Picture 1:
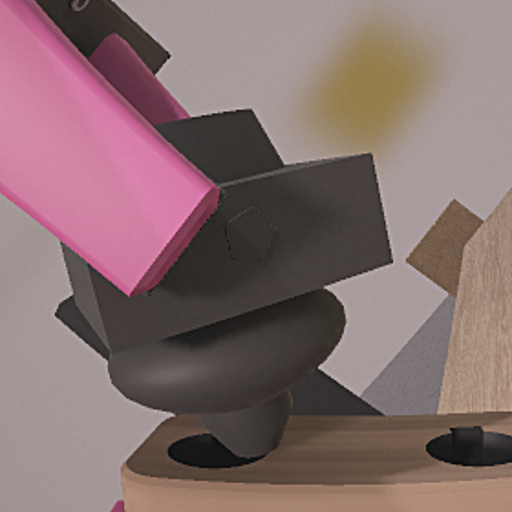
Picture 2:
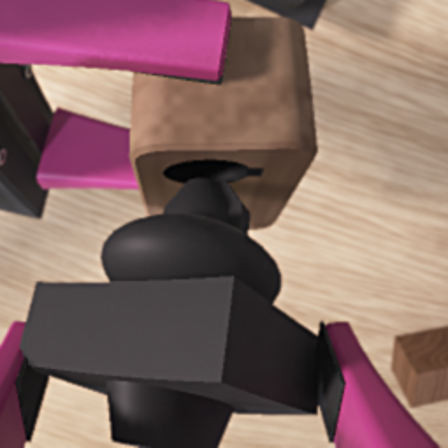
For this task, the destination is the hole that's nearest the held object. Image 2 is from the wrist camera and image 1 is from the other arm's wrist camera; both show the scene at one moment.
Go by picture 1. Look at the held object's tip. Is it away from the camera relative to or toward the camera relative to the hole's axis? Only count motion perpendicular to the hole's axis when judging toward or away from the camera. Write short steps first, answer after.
Picture 1: tip at (256,445), hole at (218,449)
Picture 2: tip at (205,187), hole at (206,173)
Let g be the gap along the axis, d the offset away from picture 1's camera, and s the offset to the right in picture 1
s ≈ 6.5 mm
In picture 1 it looks 0.5 mm out along the axis: 0.93 g + 0.36 d - 0.01 s = 0.5
In picture 2 it looks -0.4 mm across the axis (right is positive): 0.99 d + 0.15 s = -0.4
Solving: g = 1.1 mm, d = -1.4 mm
Final answer: toward
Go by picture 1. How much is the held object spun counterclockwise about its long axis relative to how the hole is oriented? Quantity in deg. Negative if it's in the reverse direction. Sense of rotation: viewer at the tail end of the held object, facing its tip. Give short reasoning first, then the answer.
Across its tip, its midline runs from (234,454) to (278,436)
Matched to the hole, that would run from (233,448) to (280,441)
So it's rolled about 31° counterclockwise
Final answer: 31
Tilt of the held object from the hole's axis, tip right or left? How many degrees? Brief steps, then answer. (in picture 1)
Tip at (256,445)
50 mm back along its center line: (183,147)
If it were straight, that would be at (251,143)
The difference has a component of 67.4 px left
At about 6.35 px/mm, that's 67.4 / 6.35 = 10.6 mm
Its tail end leans asin(10.6 / 50) = 12° that way, so its tip points right
Final answer: right, 12°
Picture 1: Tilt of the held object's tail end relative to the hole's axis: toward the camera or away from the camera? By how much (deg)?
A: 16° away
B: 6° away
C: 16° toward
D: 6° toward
D
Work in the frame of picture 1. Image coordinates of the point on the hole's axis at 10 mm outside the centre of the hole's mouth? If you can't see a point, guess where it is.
(215,393)
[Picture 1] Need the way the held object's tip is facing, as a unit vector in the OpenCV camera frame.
[0.20, 0.97, 0.11]
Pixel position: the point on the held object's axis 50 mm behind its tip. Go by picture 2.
(168,431)
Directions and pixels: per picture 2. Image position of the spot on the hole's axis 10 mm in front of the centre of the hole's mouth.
(207,222)
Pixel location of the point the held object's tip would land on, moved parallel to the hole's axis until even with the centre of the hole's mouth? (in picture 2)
(204,182)
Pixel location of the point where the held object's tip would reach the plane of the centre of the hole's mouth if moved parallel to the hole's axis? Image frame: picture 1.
(257,451)
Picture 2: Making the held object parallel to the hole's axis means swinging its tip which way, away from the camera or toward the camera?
toward
